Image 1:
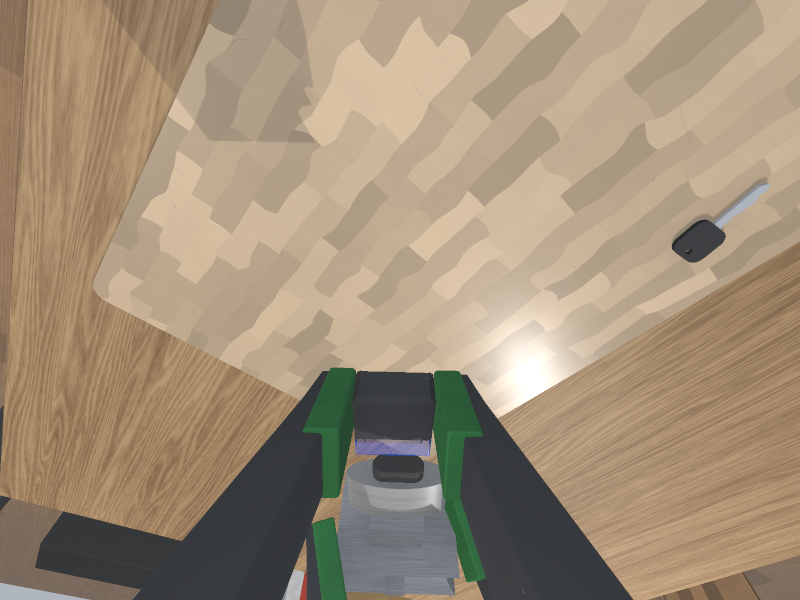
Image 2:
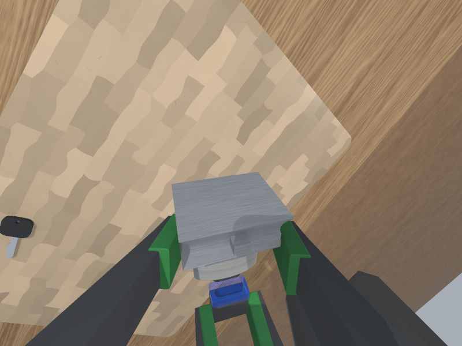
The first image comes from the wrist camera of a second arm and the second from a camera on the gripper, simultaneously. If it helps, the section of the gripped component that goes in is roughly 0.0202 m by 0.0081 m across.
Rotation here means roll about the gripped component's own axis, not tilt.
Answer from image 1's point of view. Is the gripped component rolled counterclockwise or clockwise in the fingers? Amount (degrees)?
19° clockwise

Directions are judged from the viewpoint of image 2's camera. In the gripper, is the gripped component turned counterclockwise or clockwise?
counterclockwise
